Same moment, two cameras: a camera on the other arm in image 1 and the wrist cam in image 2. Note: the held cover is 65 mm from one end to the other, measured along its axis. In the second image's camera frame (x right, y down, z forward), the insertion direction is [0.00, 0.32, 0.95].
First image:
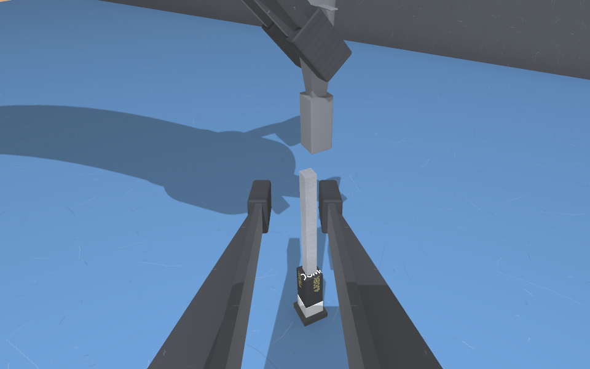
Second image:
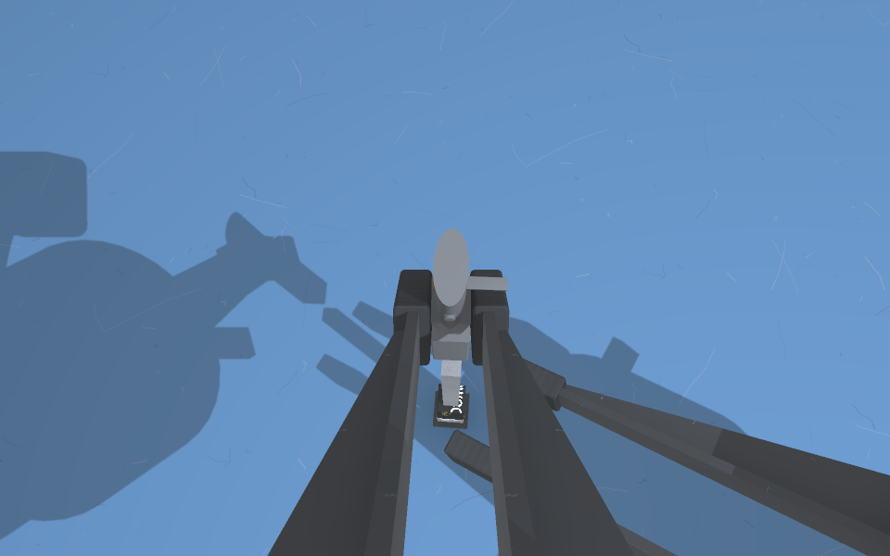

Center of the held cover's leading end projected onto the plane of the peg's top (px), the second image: (451, 352)
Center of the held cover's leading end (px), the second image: (451, 343)
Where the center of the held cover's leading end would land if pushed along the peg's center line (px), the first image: (316, 169)
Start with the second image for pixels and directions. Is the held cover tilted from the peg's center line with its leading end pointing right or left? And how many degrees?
0°
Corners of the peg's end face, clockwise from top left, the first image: (299, 171), (310, 167), (316, 174), (304, 177)
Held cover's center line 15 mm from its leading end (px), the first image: (316, 114)
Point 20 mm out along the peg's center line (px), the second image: (451, 352)
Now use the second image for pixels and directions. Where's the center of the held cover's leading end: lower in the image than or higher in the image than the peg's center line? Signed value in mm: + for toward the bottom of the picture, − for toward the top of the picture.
-4.4
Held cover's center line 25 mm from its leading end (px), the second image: (451, 320)
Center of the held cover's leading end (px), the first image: (316, 146)
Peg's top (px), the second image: (451, 366)
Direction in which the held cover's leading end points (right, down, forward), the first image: [0.04, 0.80, 0.59]
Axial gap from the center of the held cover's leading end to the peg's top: 11.9 mm
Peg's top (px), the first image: (307, 172)
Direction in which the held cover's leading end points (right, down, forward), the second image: [0.00, 0.32, 0.95]
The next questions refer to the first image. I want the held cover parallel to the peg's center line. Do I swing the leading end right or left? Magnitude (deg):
0°
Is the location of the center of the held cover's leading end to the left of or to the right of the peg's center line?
Right
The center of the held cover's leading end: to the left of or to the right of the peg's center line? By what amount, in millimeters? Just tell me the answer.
3.7 mm right
